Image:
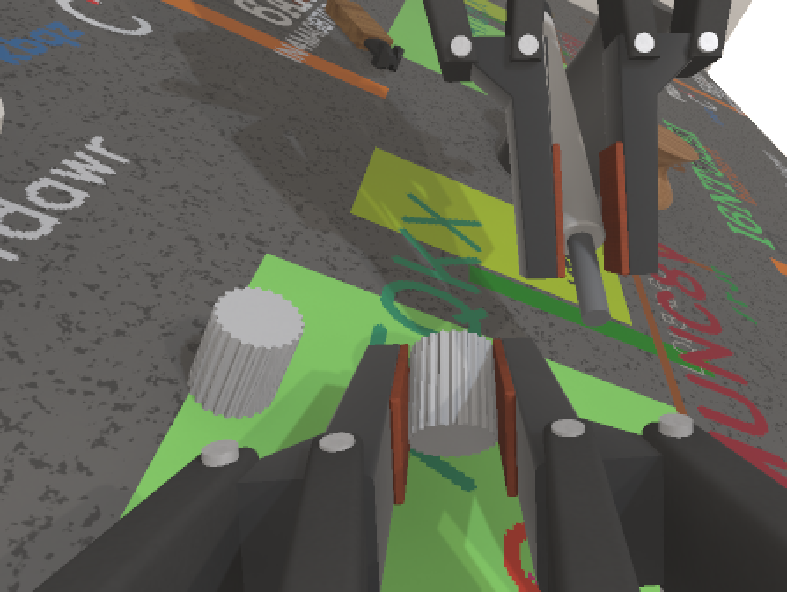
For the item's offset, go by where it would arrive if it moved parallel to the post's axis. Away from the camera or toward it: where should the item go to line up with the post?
Away from it

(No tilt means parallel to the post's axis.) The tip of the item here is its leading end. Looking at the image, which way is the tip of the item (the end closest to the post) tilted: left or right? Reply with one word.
right

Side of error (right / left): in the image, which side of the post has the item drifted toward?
Left

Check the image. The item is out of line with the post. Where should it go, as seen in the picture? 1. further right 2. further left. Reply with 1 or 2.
1

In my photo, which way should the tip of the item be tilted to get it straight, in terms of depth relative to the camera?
Away from the camera

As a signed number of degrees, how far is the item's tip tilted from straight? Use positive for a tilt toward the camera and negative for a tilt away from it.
+5°
